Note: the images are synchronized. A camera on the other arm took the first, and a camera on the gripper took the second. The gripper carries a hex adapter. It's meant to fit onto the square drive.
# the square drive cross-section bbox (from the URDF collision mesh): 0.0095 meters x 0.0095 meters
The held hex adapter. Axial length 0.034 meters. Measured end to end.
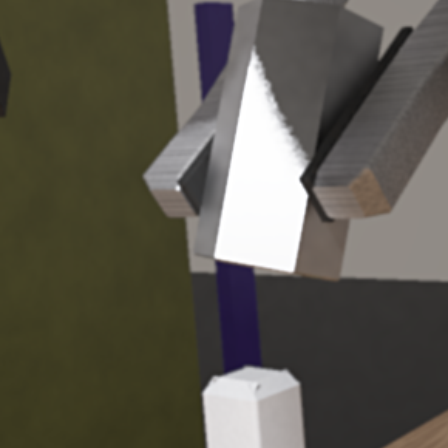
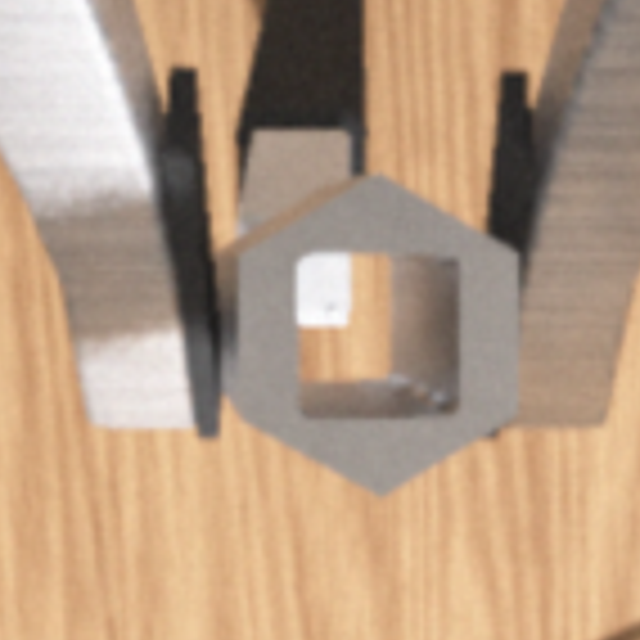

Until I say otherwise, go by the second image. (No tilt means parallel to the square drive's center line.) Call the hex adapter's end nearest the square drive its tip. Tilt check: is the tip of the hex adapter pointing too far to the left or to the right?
left

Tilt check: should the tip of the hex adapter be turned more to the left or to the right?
right

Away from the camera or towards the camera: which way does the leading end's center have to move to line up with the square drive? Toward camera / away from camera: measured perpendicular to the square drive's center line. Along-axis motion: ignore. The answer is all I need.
Away

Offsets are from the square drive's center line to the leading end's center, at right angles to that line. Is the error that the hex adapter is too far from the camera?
No

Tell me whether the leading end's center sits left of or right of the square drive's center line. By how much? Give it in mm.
Right, 2.9 mm

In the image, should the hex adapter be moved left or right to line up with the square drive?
Left
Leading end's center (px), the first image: [264, 268]
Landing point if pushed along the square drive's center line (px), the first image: [273, 374]
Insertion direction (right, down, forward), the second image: [-0.02, -0.43, 0.90]

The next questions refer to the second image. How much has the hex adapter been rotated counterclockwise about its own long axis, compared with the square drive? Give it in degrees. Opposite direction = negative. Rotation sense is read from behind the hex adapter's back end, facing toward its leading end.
+1
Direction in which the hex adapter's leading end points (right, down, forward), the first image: [-0.18, 0.98, -0.05]
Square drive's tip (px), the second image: [292, 277]
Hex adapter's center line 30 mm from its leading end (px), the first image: [305, 43]
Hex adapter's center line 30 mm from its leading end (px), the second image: [373, 334]

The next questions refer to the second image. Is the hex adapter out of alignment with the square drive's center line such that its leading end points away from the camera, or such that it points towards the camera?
Away

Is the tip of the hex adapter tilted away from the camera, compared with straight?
Yes
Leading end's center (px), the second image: [326, 316]
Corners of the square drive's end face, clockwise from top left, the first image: [208, 378], [248, 364], [291, 370], [253, 384]
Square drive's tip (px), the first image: [250, 374]
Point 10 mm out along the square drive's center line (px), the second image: [288, 313]
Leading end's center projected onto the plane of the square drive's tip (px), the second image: [328, 264]
